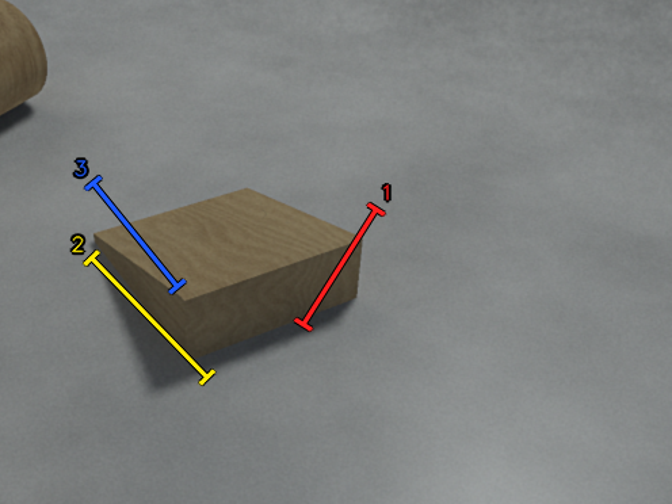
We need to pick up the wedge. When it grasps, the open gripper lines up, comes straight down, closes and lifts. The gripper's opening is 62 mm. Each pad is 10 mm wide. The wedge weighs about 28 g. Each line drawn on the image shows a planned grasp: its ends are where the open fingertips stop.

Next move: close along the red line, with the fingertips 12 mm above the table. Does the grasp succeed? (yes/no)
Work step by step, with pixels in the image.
Open fingertips: (303, 324) and (376, 209)
Way in: clear.
The fingers overlap it by 9 mm from their tips.
They only catch its edge, so the first finger pushes it aside.
Answer: no
